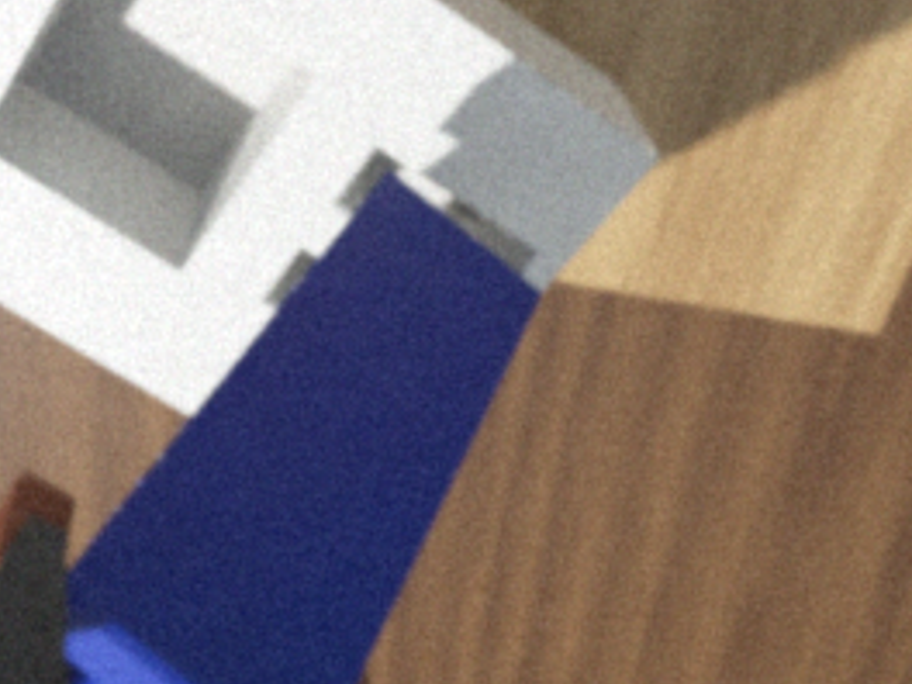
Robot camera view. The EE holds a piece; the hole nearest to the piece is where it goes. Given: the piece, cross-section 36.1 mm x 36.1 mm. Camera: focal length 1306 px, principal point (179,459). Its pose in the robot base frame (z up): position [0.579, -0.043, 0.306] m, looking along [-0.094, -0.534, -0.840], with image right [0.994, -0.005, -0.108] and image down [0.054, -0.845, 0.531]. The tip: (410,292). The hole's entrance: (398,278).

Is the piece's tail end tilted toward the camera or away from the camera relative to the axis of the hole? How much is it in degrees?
1 degree away
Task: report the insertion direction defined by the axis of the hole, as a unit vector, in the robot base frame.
[0.00, 0.00, -1.00]
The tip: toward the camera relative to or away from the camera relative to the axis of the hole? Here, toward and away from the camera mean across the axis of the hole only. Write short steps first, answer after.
Tip at (410,292), hole at (398,278)
Gap along the axis ≈ 24.6 mm
Pushed straight in, it lands at (405,242)
Its miss has a component of 35.0 px toward the camera
Scale that way ≈ 4.43 px/mm
Offset = 35.0 / 4.43 = 7.9 mm
Answer: toward
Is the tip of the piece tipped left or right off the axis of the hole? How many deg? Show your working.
Tip at (410,292)
50 mm back along its center line: (322,429)
If it were straight, that would be at (422,425)
The difference has a component of 101.0 px left
At about 6.26 px/mm, that's 101.0 / 6.26 = 16.1 mm
Its tail end leans asin(16.1 / 50) = 19° that way, so its tip points right
Answer: 19 degrees right
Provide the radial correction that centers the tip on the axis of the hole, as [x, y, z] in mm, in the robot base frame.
[-0.8, -8.1, 0.0]
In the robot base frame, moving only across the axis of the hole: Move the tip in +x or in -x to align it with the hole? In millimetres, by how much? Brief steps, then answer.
Move right ≈ -2.1 mm, along [0.99, 0.16, 0.00]
Move away from the camera ≈ 7.9 mm, along [0.16, -0.99, 0.00]
x: -2.1 × 0.99 + 7.9 × 0.16 = -0.8 mm
Answer: 0.8 mm -x
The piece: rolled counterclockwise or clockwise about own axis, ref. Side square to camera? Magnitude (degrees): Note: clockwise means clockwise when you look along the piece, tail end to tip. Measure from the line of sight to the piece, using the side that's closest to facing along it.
8 degrees clockwise
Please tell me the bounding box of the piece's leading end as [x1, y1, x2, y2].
[304, 179, 523, 394]
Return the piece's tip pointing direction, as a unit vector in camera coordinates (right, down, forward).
[0.42, -0.54, 0.73]
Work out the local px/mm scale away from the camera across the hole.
4.4
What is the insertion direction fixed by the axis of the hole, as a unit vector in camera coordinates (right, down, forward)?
[0.11, -0.53, 0.84]
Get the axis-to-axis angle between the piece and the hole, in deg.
19
